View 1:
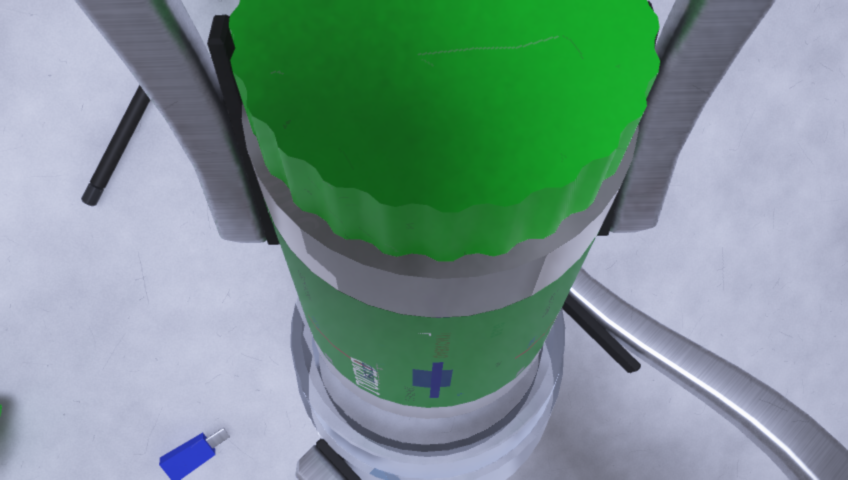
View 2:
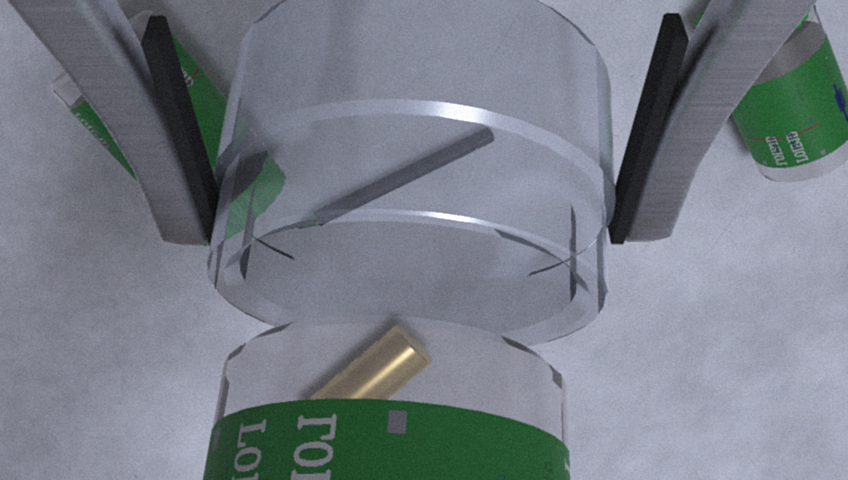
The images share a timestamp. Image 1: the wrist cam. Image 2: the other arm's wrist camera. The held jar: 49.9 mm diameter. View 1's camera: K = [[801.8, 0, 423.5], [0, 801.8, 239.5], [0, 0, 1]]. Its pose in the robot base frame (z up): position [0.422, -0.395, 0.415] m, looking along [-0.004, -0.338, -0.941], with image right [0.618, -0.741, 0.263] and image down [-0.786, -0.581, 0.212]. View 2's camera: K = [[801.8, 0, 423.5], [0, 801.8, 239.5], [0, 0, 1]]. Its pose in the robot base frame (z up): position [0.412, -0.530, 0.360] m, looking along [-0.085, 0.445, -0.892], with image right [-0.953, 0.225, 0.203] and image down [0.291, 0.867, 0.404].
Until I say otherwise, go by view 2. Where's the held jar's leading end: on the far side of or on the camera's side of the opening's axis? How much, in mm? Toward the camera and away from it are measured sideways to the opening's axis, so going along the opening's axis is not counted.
Camera's side, 0.2 mm

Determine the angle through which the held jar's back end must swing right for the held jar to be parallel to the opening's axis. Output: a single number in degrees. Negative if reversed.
0

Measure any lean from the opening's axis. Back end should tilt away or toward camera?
away

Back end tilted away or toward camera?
toward
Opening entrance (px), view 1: (427, 325)
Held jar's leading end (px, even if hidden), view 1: (428, 301)
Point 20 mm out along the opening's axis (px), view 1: (424, 286)
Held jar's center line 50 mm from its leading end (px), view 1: (435, 184)
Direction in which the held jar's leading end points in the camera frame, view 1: [-0.02, 0.42, 0.91]
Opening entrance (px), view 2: (406, 299)
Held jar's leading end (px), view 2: (396, 375)
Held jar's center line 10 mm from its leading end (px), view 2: (391, 442)
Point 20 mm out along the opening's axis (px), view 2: (397, 429)
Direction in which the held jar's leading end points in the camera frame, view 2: [0.05, -0.88, 0.47]
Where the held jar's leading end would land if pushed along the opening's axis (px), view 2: (402, 298)
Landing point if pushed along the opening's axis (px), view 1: (430, 323)

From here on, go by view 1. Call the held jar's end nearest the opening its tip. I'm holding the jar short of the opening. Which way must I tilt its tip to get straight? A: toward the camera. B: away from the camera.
A

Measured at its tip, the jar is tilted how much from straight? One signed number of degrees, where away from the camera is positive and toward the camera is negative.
+3°

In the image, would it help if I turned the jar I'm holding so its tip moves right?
Yes

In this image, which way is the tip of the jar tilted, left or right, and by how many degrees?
Left, 2 degrees
